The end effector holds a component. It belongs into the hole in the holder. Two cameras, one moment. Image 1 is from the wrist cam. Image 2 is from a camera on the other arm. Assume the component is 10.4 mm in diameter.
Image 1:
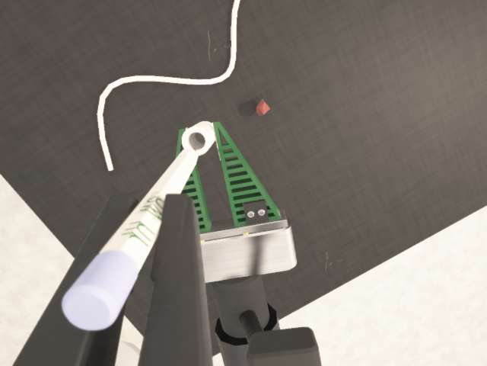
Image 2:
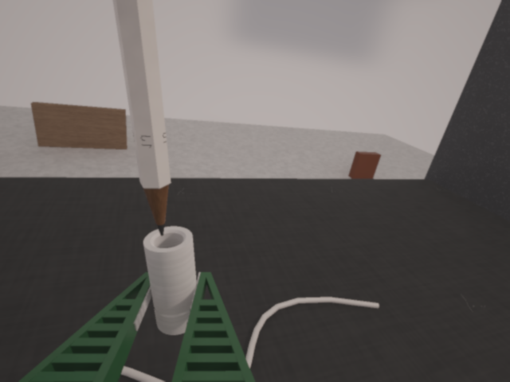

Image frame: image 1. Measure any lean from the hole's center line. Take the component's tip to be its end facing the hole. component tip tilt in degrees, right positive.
-2

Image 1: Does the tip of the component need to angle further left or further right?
Further right

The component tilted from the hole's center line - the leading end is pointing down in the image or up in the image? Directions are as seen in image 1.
up

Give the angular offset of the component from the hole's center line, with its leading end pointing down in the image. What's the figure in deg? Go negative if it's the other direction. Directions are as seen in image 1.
-2

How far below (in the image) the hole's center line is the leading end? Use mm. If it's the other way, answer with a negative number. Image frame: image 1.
3.8

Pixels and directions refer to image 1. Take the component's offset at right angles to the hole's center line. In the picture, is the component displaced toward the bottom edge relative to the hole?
Yes
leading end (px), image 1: (194, 148)
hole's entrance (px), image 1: (196, 141)
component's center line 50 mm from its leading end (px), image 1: (180, 170)
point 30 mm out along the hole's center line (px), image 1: (186, 149)
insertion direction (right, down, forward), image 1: [0.02, -0.28, 0.96]
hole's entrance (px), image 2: (168, 238)
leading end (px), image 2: (162, 235)
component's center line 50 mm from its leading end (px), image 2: (144, 96)
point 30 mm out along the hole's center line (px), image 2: (159, 165)
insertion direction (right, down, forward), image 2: [-0.02, 0.92, 0.40]
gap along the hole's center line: 3.8 mm
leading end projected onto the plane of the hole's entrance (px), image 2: (163, 243)
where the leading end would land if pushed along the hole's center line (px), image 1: (196, 147)

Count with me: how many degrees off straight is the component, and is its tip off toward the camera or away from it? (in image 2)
3 degrees, away from the camera.
